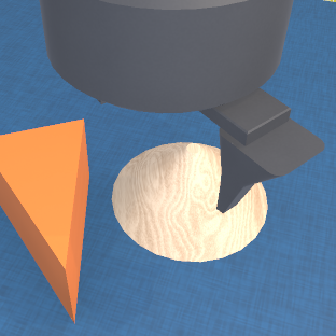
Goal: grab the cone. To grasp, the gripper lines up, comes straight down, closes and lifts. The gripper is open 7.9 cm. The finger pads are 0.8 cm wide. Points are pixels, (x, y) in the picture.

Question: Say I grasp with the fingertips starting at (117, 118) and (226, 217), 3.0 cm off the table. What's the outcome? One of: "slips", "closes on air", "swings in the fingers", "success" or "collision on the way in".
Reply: closes on air
